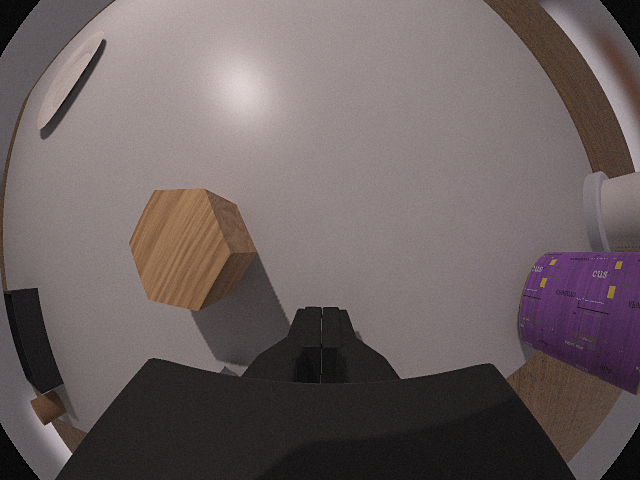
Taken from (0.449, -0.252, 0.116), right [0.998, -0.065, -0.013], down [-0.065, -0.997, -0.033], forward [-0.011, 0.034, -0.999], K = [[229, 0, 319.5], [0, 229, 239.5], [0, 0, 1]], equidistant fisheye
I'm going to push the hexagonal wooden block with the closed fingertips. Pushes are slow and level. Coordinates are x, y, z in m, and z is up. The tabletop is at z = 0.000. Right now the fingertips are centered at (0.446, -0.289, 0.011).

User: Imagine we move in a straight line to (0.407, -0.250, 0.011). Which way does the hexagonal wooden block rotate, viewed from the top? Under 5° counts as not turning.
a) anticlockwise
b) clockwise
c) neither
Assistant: a
